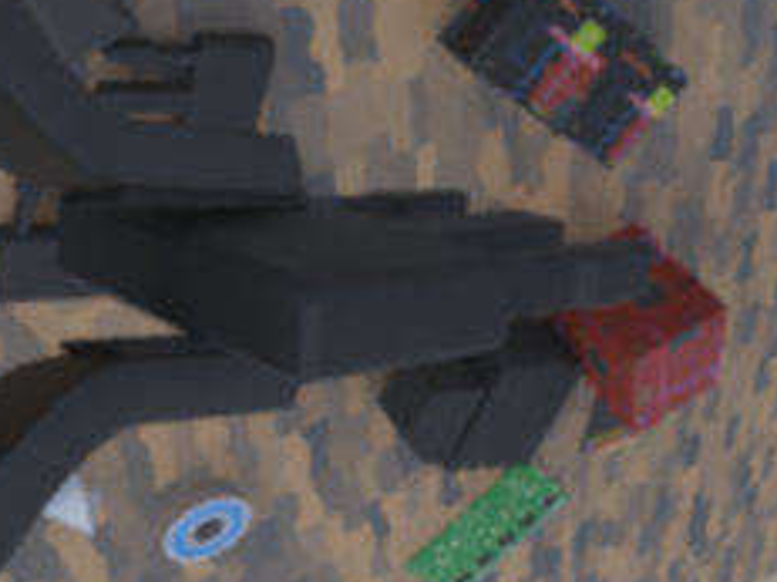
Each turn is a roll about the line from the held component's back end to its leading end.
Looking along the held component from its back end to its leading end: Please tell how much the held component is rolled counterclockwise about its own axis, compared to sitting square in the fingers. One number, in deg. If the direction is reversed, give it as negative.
-13.2

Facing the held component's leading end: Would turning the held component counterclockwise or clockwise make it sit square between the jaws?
clockwise

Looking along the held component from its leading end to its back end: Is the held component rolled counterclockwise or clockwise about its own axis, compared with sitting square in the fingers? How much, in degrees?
13.2° counterclockwise

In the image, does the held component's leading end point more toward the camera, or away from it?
away

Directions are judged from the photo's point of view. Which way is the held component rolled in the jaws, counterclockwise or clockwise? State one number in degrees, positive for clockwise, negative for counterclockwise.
+13.2
